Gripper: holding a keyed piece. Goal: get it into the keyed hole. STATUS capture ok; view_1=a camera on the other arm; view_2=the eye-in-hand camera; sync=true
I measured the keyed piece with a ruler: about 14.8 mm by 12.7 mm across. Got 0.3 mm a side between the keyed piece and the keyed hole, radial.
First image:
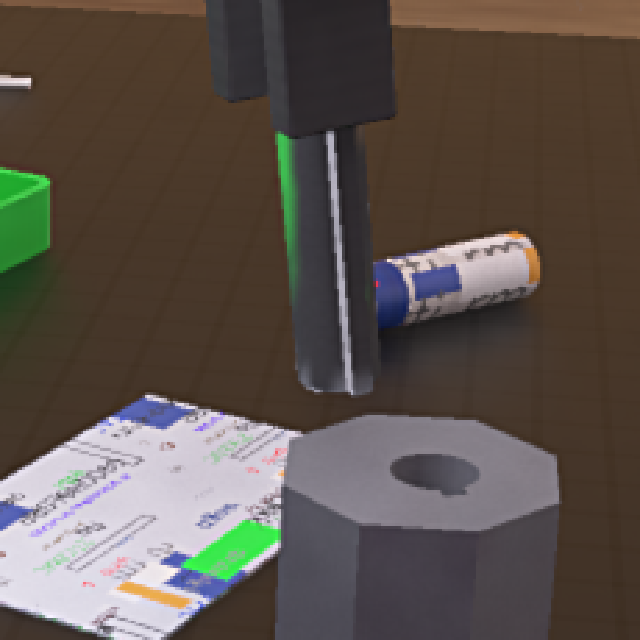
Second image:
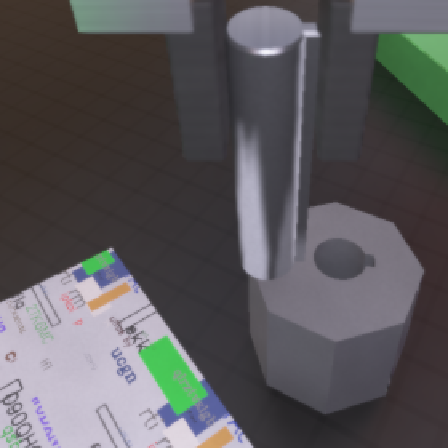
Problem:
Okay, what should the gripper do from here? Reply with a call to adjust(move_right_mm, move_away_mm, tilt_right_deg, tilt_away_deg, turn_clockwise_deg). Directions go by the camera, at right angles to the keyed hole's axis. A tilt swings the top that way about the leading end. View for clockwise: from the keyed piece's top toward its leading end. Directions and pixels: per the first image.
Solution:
adjust(14.9, -12.7, 7, 2, 5)
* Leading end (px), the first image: [339, 376]
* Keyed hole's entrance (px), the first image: [434, 471]
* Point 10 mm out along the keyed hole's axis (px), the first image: [438, 408]
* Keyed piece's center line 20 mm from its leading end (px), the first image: [330, 253]
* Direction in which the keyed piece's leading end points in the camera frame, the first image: [0.10, 0.92, 0.38]
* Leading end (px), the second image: [267, 256]
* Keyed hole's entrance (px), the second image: [340, 258]
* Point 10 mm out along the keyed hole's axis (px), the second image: [343, 230]
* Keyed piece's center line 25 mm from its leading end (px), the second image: [266, 185]
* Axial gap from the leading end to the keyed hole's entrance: 9.0 mm
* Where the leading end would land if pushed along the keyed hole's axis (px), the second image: [267, 282]
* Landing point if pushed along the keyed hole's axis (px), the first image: [336, 431]
